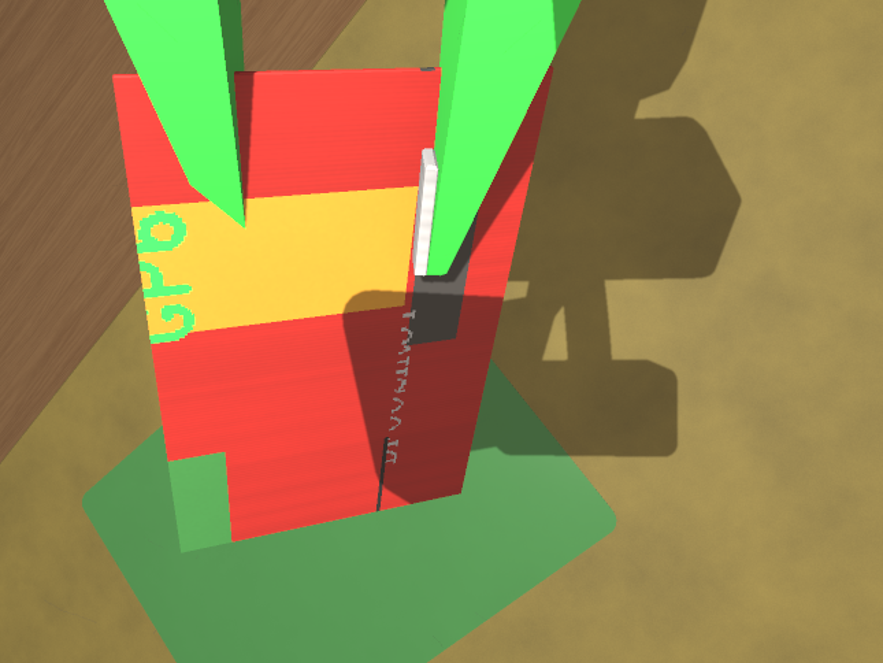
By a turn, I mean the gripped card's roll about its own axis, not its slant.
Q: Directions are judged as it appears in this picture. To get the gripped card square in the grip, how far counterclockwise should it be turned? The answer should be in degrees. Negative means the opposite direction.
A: -15
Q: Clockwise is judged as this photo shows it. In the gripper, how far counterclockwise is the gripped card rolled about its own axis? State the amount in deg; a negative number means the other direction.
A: 15
